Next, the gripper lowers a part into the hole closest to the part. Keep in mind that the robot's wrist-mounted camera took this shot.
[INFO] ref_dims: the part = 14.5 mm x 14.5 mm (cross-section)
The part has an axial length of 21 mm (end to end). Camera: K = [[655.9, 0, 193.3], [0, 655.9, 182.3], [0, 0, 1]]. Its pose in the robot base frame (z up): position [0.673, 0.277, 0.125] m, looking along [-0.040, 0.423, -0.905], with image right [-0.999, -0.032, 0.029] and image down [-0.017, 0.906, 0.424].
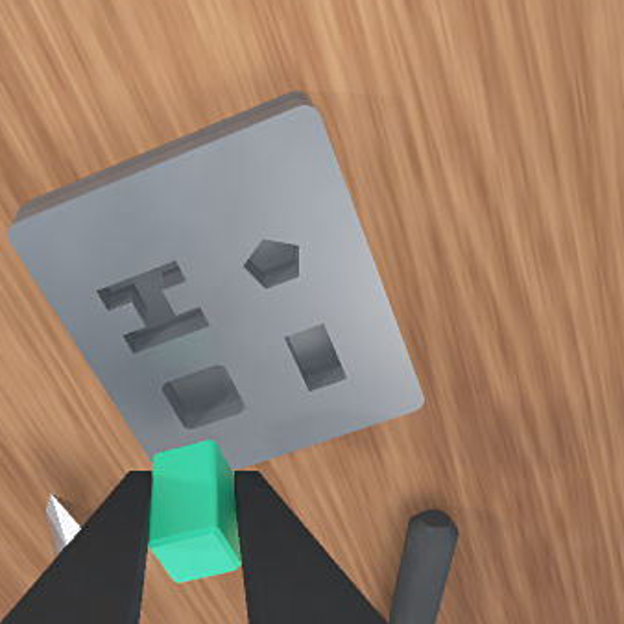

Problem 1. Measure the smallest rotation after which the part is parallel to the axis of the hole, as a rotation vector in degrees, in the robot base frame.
[5, -1, 0]
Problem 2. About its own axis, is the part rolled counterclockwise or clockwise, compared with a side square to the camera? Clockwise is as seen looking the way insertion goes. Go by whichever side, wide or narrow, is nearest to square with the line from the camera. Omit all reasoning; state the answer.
Counterclockwise
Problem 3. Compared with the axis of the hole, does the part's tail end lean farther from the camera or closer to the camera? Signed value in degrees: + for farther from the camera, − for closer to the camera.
4.6
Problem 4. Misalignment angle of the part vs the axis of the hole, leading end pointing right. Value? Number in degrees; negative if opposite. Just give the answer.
1.8
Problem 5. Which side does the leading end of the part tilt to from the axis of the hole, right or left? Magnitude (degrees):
Right, 1.8°
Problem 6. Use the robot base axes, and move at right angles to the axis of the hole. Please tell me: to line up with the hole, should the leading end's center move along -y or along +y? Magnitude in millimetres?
-y, 7.6 mm
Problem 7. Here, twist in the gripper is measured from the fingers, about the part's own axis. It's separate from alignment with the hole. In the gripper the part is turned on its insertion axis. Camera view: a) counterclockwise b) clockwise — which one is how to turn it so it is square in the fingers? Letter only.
b
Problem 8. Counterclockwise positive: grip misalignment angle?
+21.7°
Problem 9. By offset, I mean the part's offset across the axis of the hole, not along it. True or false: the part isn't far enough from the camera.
False
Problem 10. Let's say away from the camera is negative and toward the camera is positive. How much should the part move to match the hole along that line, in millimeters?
+7.4 mm
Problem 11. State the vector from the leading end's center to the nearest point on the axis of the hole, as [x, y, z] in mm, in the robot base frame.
[-2.3, -7.6, 0.0]
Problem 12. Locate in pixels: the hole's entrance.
(203, 398)
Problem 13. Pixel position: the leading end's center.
(194, 464)
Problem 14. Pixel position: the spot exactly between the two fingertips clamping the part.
(193, 483)
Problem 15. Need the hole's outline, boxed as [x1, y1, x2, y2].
[158, 362, 247, 431]
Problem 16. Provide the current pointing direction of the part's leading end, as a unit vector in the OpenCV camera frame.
[0.00, -0.50, 0.87]
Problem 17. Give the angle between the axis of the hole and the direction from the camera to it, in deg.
43.3°
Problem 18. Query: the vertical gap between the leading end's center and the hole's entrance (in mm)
12.1 mm
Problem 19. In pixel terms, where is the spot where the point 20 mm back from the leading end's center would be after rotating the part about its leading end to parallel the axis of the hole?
(197, 548)
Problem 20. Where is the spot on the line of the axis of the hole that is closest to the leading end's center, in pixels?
(206, 438)
